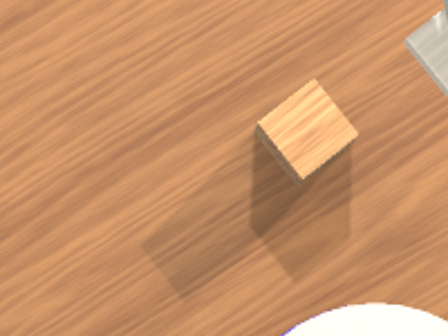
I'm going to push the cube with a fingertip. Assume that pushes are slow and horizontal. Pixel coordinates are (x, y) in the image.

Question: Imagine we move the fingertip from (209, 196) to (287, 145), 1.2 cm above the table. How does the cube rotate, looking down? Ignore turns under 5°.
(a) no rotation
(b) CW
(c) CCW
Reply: a
